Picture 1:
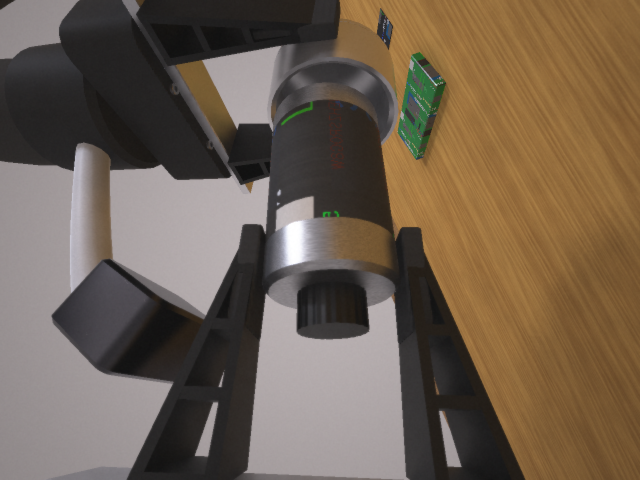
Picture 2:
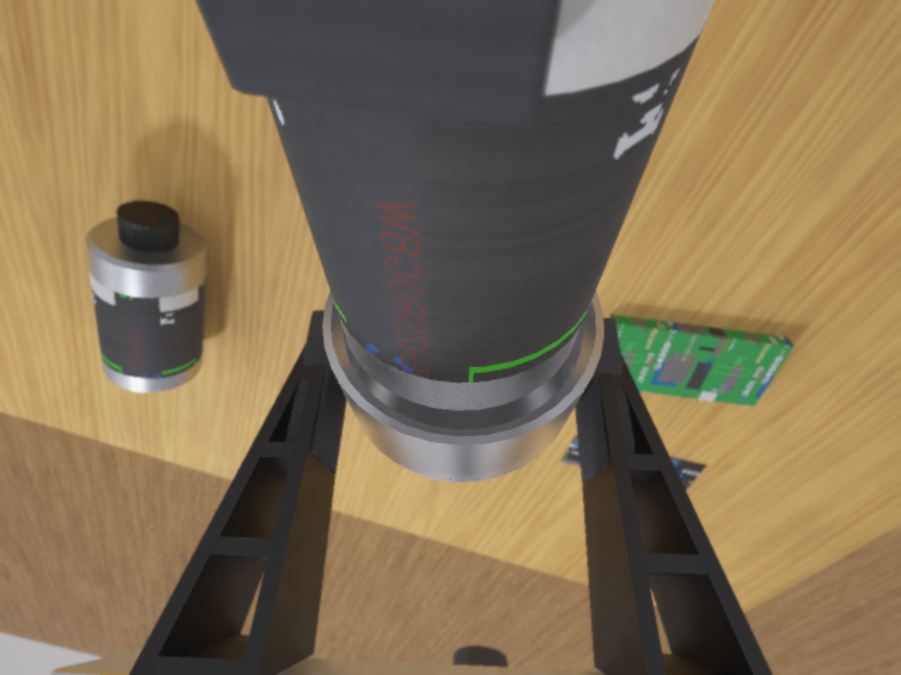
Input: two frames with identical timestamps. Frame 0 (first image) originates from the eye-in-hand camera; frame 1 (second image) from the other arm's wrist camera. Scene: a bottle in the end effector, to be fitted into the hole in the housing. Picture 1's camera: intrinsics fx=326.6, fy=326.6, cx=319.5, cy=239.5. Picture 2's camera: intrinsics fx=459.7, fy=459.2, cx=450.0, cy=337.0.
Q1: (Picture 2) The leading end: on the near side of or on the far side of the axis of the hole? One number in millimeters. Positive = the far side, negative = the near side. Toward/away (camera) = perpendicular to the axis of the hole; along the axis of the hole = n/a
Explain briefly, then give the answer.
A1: Picture 2: leading end at [460, 310], hole at [462, 309]
Picture 1: leading end at [325, 125], hole at [332, 119]
Let g be the gap along the axis, d the offset away from picture 2's camera, and s the offset to the right in picture 2
s ≈ -0.5 mm
In picture 2 it looks -0.1 mm out along the axis: 0.57 g + 0.82 d = -0.1
In picture 1 it looks 2.5 mm out along the axis: 0.66 g - 0.12 d + 0.74 s = 2.5
Solving: g = 3.8 mm, d = -2.8 mm
Answer: -2.8

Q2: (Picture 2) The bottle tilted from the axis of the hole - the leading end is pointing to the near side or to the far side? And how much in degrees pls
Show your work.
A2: Leading end at [460, 310]
30 mm back along its center line: [464, 177]
If it were straight, that would be at [462, 185]
The difference has a component of 7.5 px to the far side
At about 4.9 px/mm, that's 7.5 / 4.9 = 1.5 mm
Its rear end leans asin(1.5 / 30) = 3° that way, so its leading end points to the near side
Answer: near side, 3 deg
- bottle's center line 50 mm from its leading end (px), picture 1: [329, 224]
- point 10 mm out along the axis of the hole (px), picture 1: [331, 136]
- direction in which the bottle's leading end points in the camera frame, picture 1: [-0.02, -0.88, 0.48]
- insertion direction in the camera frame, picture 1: [0.03, -0.88, 0.48]
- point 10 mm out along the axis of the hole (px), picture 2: [463, 278]
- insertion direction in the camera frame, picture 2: [0.01, 0.52, 0.85]
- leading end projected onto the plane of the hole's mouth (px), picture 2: [459, 321]
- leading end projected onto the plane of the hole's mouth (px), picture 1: [325, 119]

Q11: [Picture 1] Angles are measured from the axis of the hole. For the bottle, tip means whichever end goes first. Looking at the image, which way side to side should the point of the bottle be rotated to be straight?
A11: Right
